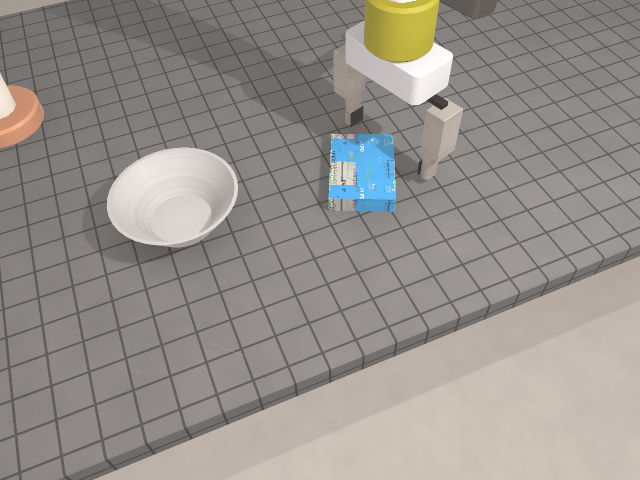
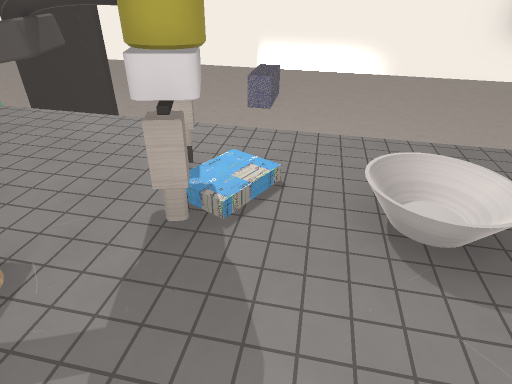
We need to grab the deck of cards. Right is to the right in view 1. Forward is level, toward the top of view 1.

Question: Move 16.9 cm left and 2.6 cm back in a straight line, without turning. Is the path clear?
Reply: No
